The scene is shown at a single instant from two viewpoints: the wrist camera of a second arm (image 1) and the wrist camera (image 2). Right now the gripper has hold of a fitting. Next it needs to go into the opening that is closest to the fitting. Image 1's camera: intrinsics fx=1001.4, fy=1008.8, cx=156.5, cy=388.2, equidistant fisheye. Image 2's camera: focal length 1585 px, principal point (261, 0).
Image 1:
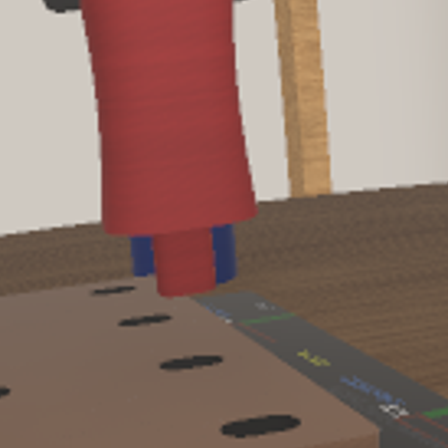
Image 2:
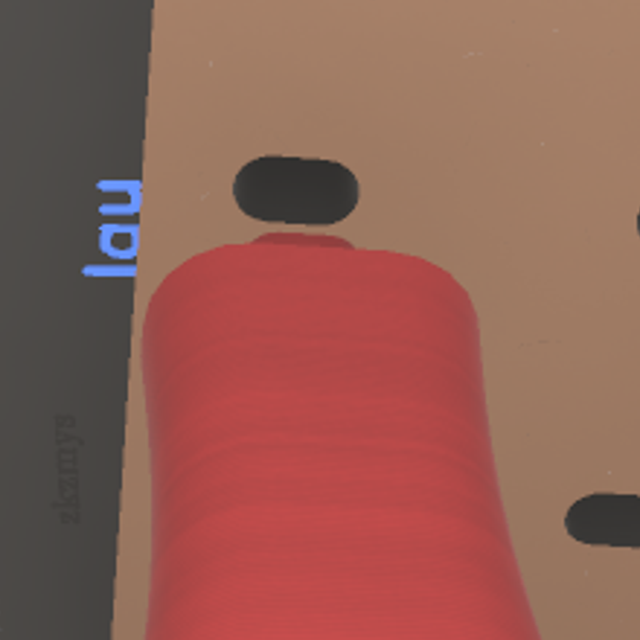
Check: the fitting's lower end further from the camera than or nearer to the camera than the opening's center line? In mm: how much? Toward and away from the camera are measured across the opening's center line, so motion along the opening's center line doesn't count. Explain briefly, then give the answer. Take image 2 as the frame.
Image 2: leading end at (301, 261), opening at (296, 191)
Image 1: leading end at (187, 290), opening at (191, 362)
Let g be the gap along the axis, d the offset away from image 2's camera, and s the offset to the right in image 2
s ≈ 0.3 mm
In image 2 it looks 8.2 mm out along the axis: 0.56 g + 0.83 d = 8.2
In image 1 it looks 16.9 mm out along the axis: 0.97 g + 0.24 d - 0.09 s = 16.9
Solving: g = 18.0 mm, d = -2.3 mm
Final answer: 2.3 mm nearer
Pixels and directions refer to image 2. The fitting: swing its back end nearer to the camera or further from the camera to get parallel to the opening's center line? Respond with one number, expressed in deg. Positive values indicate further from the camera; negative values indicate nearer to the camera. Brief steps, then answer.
If it were straight, the fitting would be seen about 37° from end-on
It's seen about 34° from end-on
Its back end leans 37 - 34 = 3° nearer to the camera, so its leading end points further from the camera
Final answer: +3
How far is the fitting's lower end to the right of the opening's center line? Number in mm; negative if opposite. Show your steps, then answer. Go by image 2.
Leading end at (301, 261), opening at (296, 191)
Gap along the axis ≈ 18.1 mm
Pushed straight in, it lands at (298, 175)
Its miss has a component of 2.4 px to the right
Scale that way ≈ 7.83 px/mm
Offset = 2.4 / 7.83 = 0.3 mm
Final answer: +0.3
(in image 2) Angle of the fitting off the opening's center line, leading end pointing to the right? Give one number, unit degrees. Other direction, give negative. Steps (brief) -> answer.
Leading end at (301, 261)
50 mm back along its center line: (331, 579)
If it were straight, that would be at (313, 600)
The difference has a component of 18.9 px to the right
At about 11.25 px/mm, that's 18.9 / 11.25 = 1.7 mm
Its back end leans asin(1.7 / 50) = 2° that way, so its leading end points to the left
Final answer: -2
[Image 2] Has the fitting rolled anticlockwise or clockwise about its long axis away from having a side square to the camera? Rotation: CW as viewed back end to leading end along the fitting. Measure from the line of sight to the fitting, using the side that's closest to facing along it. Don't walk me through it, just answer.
Clockwise
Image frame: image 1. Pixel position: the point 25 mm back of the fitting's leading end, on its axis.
(176, 186)
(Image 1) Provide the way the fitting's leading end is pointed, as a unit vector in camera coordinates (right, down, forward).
[0.11, 0.93, 0.34]
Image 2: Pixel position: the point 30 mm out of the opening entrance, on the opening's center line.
(301, 343)
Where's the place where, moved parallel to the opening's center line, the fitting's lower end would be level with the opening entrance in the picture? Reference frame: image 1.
(193, 364)
